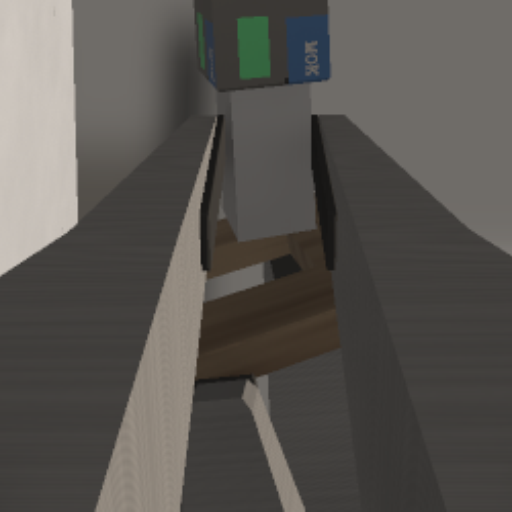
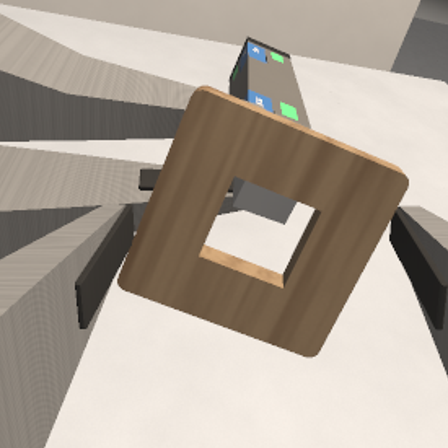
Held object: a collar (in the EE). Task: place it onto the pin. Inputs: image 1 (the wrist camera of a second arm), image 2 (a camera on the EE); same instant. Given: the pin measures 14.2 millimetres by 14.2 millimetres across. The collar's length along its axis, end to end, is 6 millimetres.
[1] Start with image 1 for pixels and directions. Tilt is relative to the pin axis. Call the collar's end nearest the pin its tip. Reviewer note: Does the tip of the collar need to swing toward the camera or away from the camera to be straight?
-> The tip needs to swing 4° toward the camera.
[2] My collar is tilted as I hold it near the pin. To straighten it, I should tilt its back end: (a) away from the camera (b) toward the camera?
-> a
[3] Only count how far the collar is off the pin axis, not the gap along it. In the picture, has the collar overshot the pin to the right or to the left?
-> It has overshot to the left.
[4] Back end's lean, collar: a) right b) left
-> a
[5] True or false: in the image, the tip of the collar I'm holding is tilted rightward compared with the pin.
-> False
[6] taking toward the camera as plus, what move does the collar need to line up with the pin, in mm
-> -2.1 mm
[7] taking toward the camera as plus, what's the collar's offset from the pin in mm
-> +2.1 mm
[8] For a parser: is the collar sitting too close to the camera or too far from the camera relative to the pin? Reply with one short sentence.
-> It is too close to the camera.
